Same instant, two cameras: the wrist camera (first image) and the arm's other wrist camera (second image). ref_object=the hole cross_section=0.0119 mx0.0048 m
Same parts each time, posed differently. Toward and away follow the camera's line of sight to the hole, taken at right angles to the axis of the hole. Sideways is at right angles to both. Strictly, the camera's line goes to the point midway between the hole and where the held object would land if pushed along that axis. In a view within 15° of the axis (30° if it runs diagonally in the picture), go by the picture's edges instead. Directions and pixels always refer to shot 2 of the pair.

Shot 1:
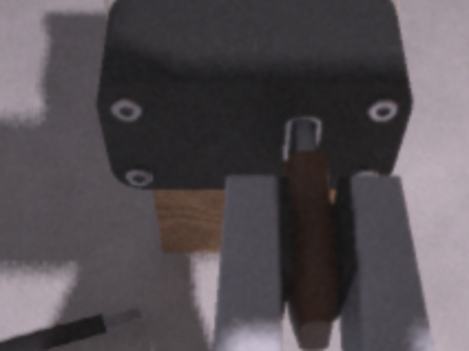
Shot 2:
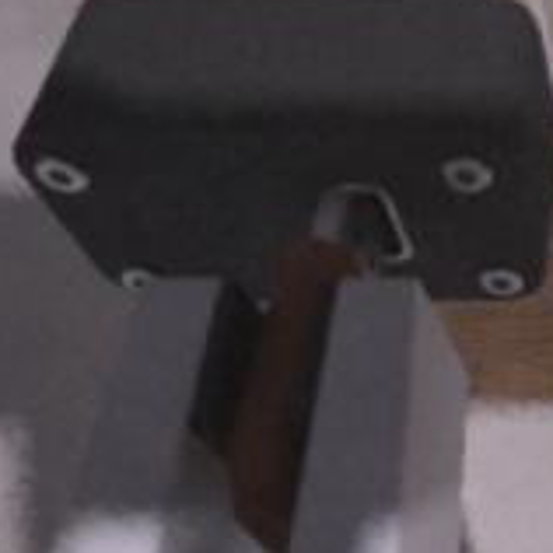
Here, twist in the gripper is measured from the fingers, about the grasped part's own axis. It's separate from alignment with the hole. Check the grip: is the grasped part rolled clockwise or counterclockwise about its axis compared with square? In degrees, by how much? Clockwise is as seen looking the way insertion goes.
counterclockwise, 2°

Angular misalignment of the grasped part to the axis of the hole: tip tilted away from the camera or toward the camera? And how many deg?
0°

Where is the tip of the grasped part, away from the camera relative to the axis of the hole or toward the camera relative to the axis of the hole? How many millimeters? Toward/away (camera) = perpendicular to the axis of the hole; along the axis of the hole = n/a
toward, 4 mm

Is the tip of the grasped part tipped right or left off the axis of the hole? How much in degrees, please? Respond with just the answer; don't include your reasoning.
0°

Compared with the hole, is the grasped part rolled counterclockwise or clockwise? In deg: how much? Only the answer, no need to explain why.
counterclockwise, 2°
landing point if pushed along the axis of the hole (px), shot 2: (358, 199)
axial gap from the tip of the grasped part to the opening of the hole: 3 mm

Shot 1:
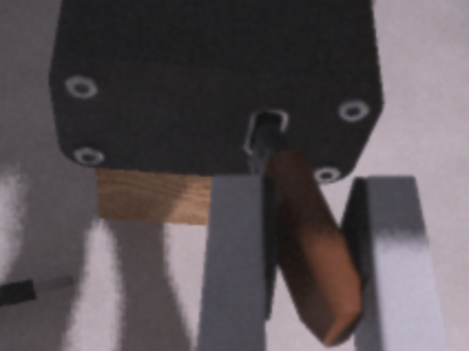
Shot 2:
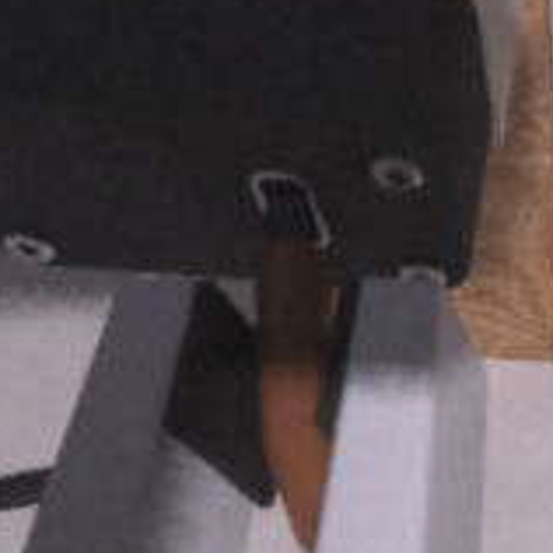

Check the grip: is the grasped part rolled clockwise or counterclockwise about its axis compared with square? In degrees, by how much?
clockwise, 9°

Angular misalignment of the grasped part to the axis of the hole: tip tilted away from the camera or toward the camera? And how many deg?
away, 13°

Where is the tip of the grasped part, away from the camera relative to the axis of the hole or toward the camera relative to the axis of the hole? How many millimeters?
away, 2 mm

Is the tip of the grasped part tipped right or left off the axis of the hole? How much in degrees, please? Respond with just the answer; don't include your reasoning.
left, 12°

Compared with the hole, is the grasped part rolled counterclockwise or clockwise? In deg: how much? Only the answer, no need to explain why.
clockwise, 3°
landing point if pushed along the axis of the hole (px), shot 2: (293, 220)
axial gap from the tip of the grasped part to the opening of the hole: 1 mm

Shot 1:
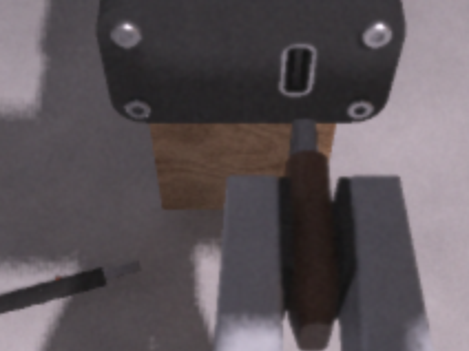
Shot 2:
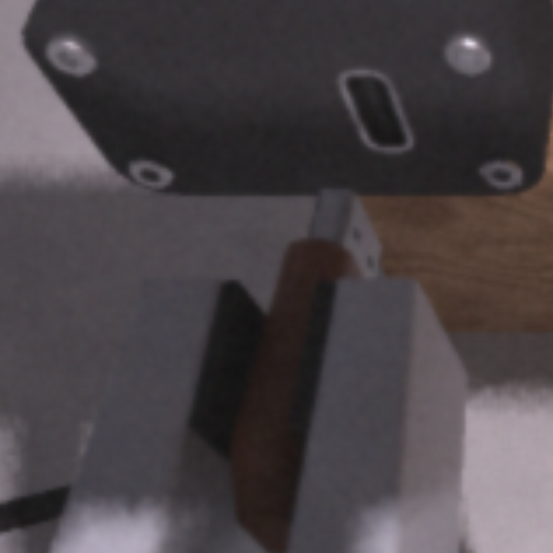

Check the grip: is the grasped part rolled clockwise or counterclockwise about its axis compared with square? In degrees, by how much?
0°

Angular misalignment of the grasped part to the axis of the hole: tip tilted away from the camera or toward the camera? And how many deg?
0°

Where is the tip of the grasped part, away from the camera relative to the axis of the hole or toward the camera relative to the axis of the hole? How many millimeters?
0 mm

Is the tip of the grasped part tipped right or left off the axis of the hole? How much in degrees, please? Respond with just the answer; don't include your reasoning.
0°

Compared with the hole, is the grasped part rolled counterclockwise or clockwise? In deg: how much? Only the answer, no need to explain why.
0°
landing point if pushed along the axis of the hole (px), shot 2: (377, 112)
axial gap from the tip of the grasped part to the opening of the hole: 17 mm
